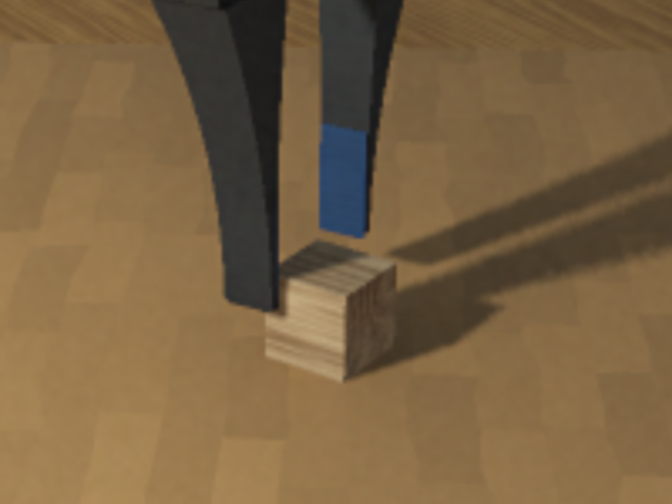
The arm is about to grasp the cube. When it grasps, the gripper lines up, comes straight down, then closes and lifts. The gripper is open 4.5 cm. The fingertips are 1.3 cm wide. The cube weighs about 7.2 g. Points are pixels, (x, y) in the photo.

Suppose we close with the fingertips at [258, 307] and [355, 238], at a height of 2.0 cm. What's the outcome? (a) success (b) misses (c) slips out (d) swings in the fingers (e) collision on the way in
a
